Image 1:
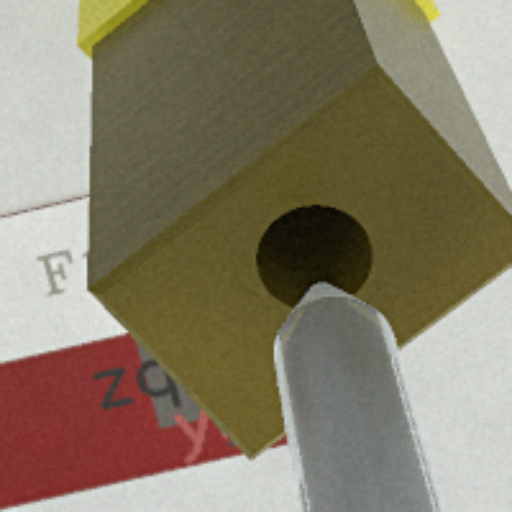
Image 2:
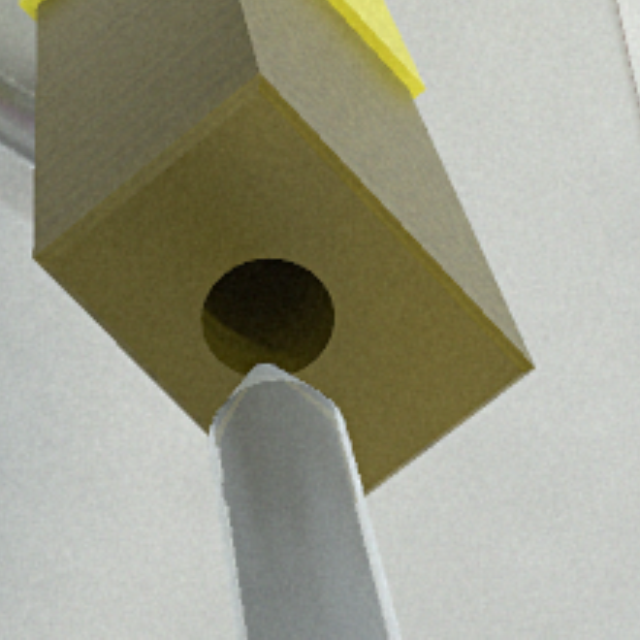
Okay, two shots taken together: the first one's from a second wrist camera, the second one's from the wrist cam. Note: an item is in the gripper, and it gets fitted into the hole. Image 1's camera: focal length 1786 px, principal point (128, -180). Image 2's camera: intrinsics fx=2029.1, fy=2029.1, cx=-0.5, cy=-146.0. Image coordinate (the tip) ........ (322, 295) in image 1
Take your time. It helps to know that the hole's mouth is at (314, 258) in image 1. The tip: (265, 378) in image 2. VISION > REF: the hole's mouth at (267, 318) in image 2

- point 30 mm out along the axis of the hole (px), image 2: (320, 563)
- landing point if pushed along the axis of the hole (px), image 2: (254, 322)
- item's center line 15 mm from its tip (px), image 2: (289, 500)
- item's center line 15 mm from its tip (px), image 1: (346, 402)
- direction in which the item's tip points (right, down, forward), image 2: [0.02, -0.26, 0.96]
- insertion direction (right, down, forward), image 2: [0.02, -0.26, 0.96]
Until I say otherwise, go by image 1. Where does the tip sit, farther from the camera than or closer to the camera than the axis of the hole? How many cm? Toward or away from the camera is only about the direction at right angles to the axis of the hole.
0.11 cm closer
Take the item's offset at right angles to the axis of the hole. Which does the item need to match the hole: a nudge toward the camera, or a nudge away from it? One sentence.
It needs a nudge away from the camera.
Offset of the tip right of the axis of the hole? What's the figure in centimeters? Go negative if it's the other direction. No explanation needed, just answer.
-0.01
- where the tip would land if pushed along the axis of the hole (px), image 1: (311, 247)
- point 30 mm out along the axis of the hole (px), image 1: (363, 474)
